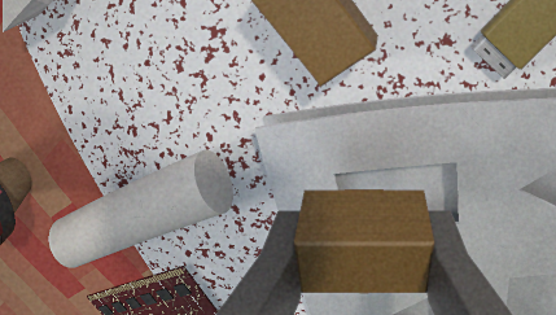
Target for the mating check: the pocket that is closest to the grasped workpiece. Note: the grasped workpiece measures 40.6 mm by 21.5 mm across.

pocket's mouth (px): (399, 199)
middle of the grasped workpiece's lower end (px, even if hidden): (364, 213)
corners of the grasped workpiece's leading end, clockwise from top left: (306, 190), (421, 190), (417, 235), (311, 235)
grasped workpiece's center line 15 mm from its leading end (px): (364, 241)
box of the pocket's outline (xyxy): [333, 162, 459, 233]
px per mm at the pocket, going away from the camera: 2.1
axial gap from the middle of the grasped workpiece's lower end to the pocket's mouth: 21.6 mm
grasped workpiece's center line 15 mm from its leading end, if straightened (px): (361, 239)
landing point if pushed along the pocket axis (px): (367, 183)
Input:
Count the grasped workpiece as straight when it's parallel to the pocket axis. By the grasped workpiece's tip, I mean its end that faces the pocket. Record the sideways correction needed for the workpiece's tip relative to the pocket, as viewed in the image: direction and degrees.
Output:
Right, 3°
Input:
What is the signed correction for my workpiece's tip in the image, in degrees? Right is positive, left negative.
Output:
3°
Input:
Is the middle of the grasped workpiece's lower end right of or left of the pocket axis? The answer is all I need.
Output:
left
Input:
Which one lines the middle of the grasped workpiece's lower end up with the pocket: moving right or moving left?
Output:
right
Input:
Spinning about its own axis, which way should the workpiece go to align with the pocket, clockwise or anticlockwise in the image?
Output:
It should go anticlockwise.
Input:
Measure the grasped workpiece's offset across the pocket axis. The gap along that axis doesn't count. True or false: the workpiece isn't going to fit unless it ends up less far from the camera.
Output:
False
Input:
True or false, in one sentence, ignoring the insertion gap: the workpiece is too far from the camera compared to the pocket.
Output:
False, it is not too far from the camera.
